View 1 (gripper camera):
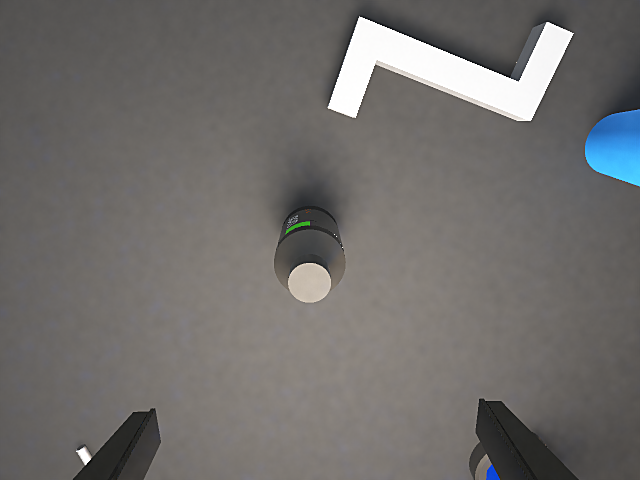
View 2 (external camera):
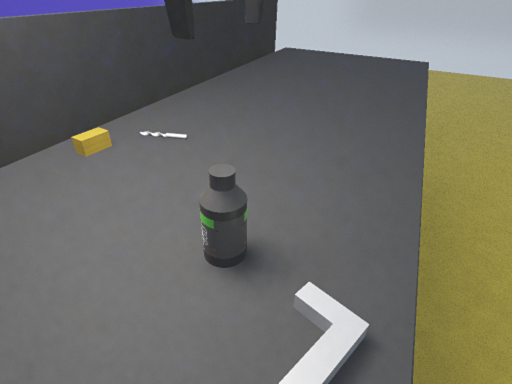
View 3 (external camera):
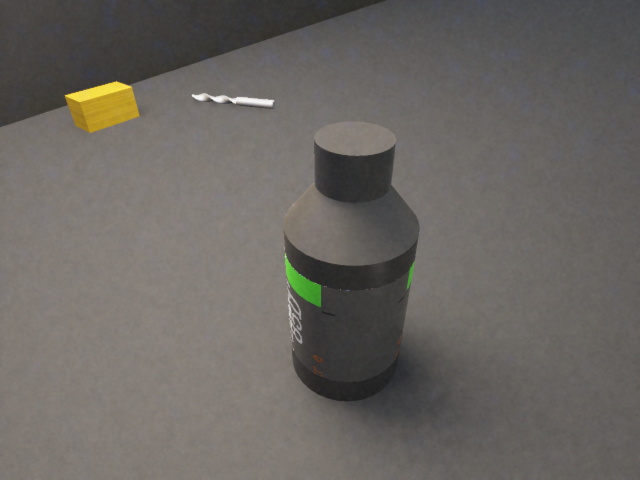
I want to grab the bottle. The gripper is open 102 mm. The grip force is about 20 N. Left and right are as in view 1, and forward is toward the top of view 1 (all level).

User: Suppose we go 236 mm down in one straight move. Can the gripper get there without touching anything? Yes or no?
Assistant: Yes
